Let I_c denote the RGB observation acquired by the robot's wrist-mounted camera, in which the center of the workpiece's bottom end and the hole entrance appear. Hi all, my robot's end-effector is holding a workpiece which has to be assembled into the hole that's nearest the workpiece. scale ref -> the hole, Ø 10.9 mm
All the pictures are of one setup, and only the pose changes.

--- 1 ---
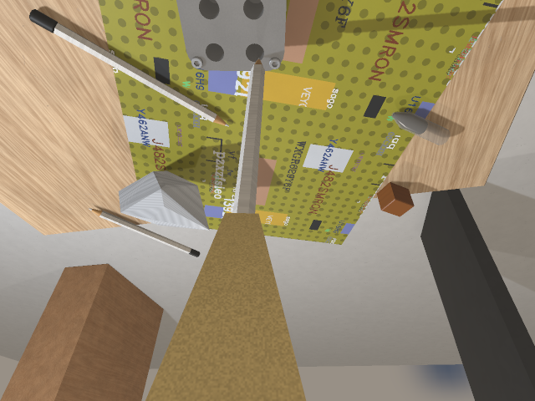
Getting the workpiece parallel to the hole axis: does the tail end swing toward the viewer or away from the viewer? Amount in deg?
0 degrees

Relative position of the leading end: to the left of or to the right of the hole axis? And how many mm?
3 mm right
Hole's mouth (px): (254, 53)
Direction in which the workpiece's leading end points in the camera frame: [0.04, -0.77, 0.64]

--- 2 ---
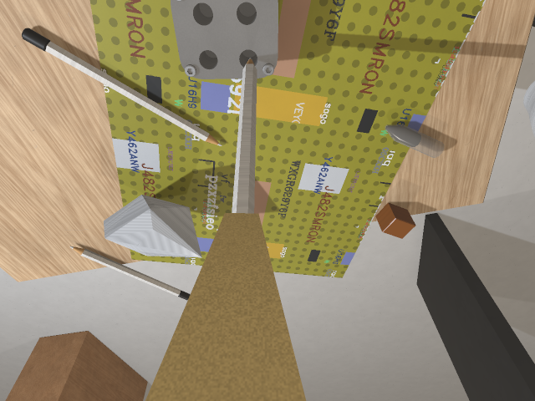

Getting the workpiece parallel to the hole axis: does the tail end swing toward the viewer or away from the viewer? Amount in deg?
10 degrees toward

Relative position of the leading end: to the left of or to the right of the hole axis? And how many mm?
1 mm right
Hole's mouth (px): (248, 59)
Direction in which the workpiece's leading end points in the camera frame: [-0.01, -0.77, 0.64]

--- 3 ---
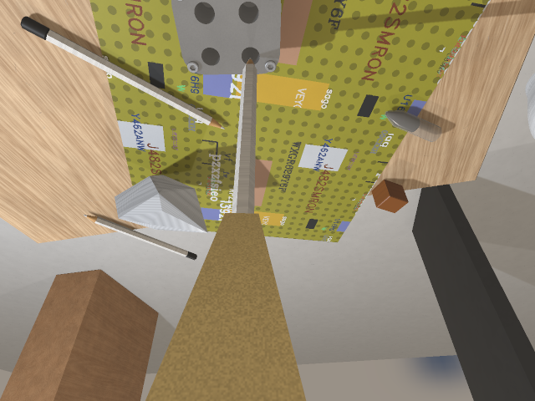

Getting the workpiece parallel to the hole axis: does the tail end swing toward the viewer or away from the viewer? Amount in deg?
0 degrees

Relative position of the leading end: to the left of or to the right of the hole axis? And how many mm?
0 mm
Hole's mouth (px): (250, 56)
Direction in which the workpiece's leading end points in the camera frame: [-0.01, -0.77, 0.64]

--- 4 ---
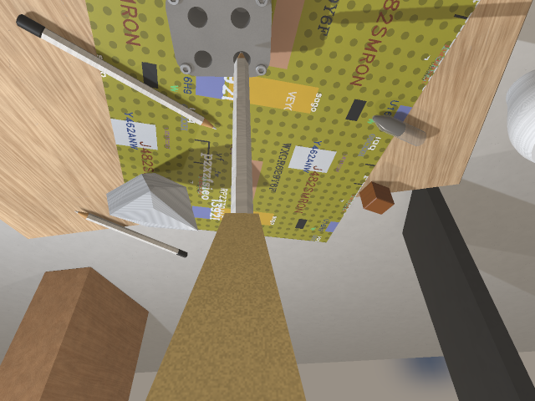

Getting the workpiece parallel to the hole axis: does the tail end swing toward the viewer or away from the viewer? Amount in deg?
1 degree toward

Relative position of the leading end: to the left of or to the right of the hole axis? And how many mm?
1 mm left
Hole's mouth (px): (241, 59)
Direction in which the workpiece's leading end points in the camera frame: [-0.05, -0.78, 0.62]

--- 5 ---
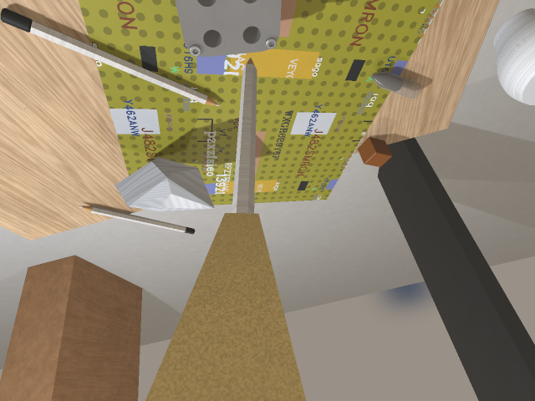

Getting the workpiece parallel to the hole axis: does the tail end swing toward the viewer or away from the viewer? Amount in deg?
9 degrees away

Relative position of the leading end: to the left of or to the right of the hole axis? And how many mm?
4 mm left
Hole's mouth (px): (251, 35)
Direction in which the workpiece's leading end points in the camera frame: [-0.01, -0.77, 0.64]

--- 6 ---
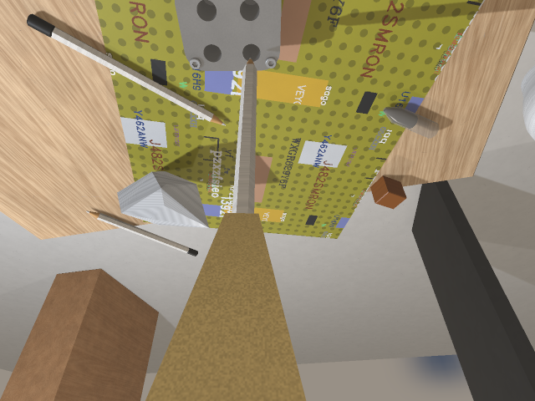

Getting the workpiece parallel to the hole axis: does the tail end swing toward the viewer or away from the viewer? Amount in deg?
0 degrees

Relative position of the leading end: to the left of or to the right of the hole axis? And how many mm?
0 mm
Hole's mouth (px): (251, 53)
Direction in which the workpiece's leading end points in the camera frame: [-0.01, -0.77, 0.64]

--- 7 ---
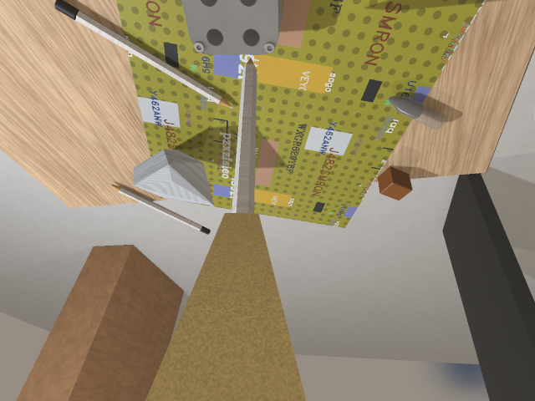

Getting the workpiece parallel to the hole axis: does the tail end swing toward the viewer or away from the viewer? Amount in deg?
4 degrees away

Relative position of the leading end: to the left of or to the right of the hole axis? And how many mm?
3 mm right
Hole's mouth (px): (251, 37)
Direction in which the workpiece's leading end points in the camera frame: [-0.01, -0.77, 0.64]

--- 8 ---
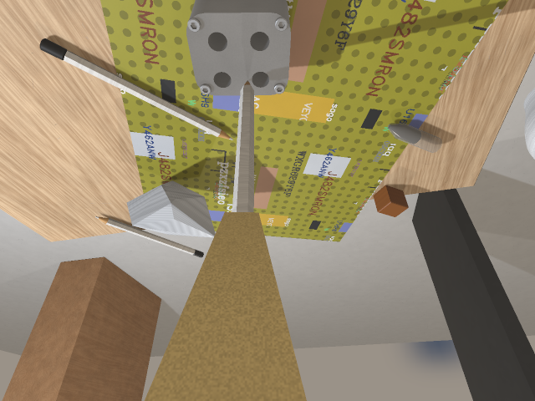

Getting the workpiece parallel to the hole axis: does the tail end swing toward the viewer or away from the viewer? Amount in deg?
9 degrees away

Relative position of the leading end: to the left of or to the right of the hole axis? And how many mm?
8 mm left
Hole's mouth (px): (260, 79)
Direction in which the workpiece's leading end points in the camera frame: [-0.02, -0.70, 0.72]
